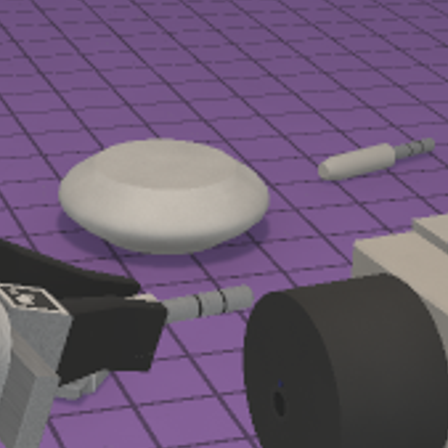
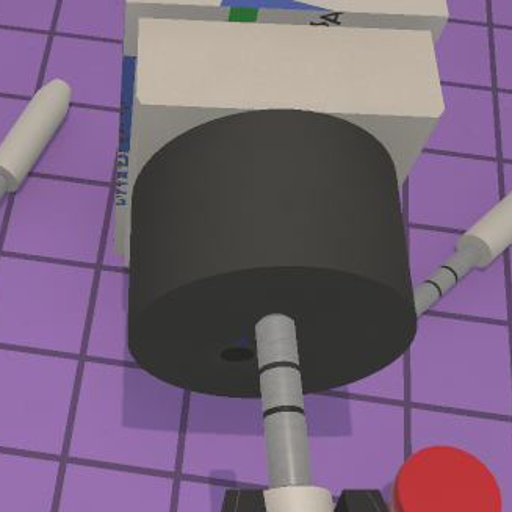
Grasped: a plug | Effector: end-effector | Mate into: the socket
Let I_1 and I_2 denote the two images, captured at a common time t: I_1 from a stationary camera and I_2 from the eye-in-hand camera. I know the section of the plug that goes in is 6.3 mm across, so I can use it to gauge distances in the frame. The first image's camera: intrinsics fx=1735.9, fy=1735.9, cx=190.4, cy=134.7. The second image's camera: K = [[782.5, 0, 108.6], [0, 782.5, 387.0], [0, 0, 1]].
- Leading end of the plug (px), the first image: (249, 295)
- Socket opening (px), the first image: (279, 403)
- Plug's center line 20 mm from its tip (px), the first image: (185, 308)
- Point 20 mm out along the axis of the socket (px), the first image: (216, 416)
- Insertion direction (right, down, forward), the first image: [0.90, -0.11, 0.41]
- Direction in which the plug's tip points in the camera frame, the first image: [0.89, -0.13, 0.45]
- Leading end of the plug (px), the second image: (274, 320)
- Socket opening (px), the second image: (237, 354)
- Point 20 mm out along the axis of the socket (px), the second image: (240, 443)
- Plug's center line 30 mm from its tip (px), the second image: (292, 496)
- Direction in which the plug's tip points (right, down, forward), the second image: [0.00, -0.92, 0.40]
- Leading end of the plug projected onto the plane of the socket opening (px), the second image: (270, 262)
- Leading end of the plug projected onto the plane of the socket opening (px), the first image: (285, 289)
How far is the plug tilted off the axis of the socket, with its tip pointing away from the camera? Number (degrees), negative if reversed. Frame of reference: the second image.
-1
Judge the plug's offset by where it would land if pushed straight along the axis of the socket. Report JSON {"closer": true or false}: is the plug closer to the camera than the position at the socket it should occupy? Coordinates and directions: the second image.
{"closer": true}
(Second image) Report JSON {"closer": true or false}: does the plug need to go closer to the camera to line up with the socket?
{"closer": false}
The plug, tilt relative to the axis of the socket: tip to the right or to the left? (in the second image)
Left
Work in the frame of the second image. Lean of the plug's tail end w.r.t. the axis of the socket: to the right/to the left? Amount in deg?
Right, 2°
